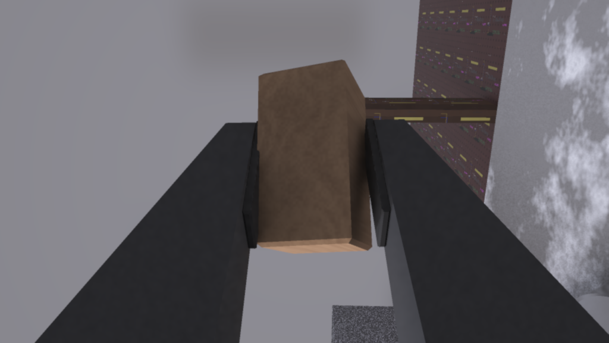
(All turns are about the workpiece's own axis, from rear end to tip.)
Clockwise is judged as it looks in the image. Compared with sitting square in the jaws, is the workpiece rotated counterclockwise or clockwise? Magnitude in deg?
Counterclockwise, 17.8°
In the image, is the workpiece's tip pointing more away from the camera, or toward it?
Away
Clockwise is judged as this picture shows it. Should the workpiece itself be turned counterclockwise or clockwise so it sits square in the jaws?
Clockwise
